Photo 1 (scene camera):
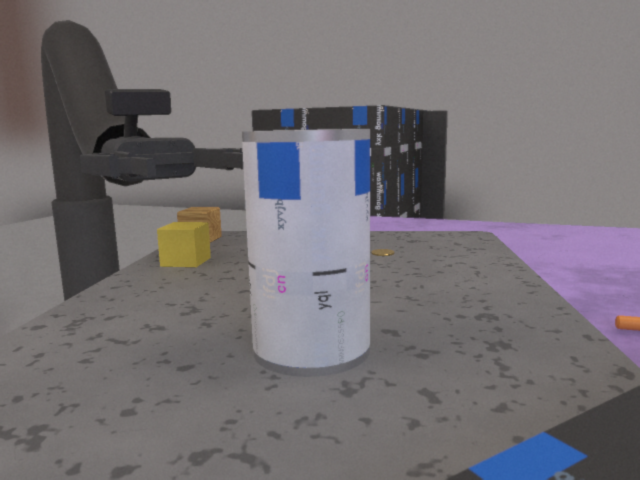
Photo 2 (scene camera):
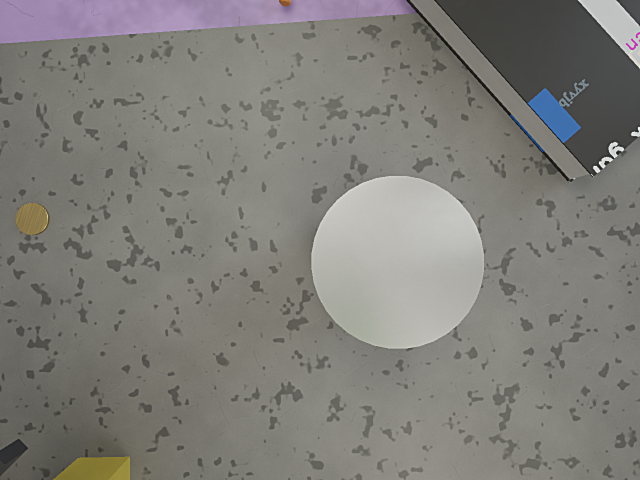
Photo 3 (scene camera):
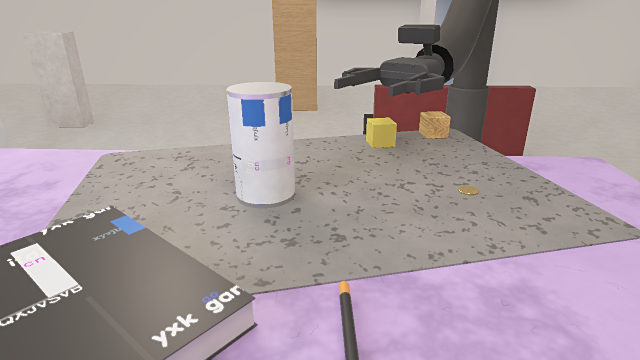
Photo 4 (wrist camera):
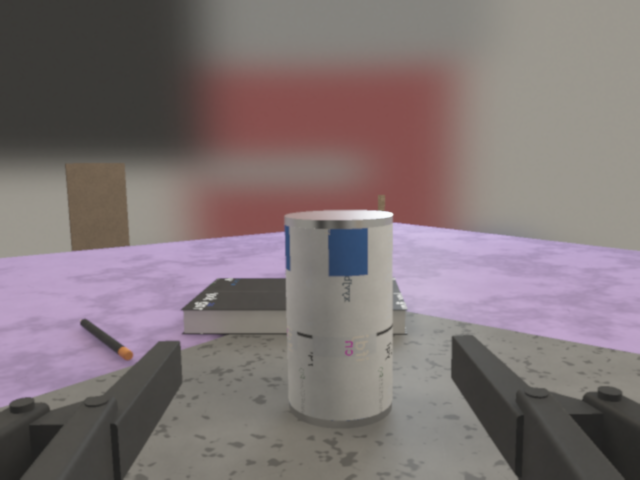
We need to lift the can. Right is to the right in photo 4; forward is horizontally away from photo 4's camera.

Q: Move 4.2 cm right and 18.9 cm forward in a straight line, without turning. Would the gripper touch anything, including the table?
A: Yes
